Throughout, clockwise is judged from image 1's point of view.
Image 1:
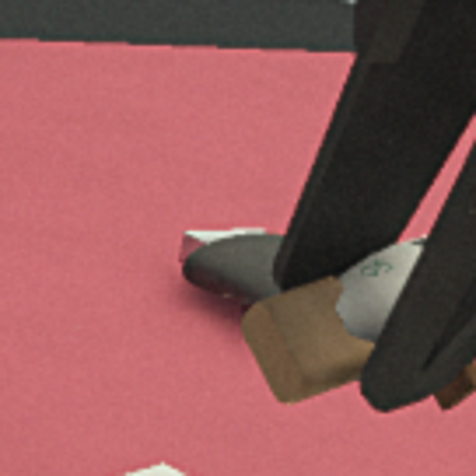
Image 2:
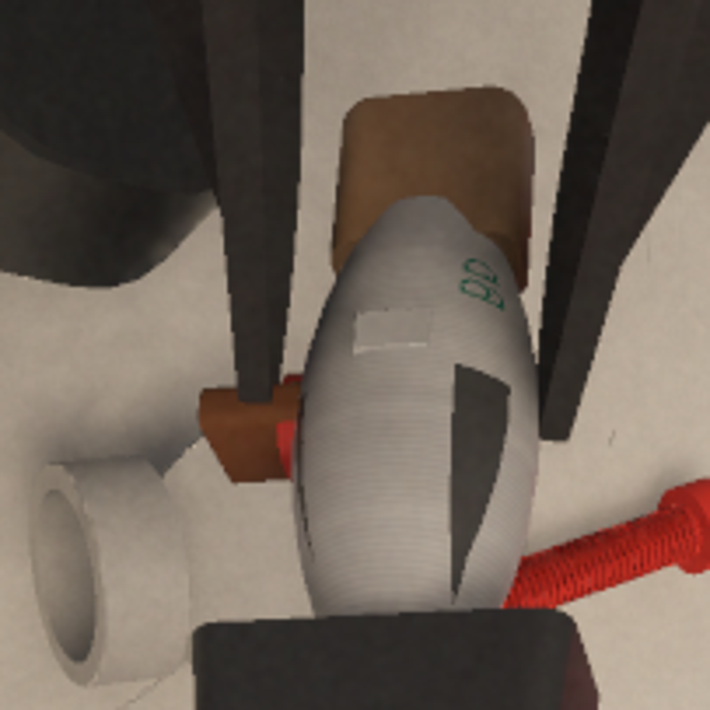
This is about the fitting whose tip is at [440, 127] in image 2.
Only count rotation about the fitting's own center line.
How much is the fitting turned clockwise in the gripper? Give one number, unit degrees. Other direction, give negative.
17
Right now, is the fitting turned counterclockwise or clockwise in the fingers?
clockwise
